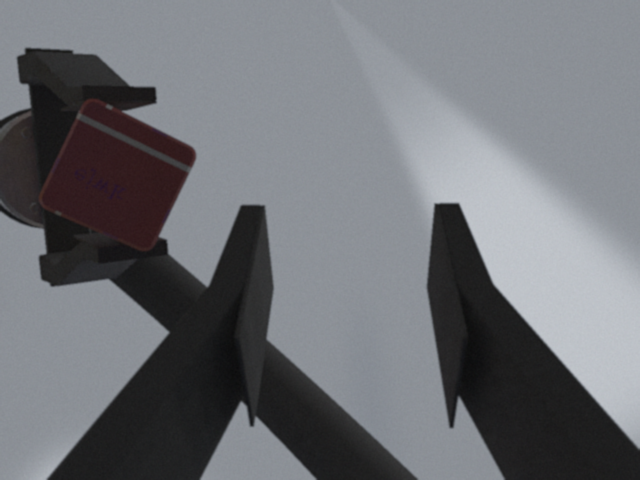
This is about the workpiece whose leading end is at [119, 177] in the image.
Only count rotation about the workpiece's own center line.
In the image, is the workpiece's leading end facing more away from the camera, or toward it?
Toward

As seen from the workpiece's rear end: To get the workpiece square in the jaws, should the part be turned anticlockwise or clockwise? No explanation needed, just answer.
Clockwise

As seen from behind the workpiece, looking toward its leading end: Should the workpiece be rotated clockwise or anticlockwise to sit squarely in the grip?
Clockwise
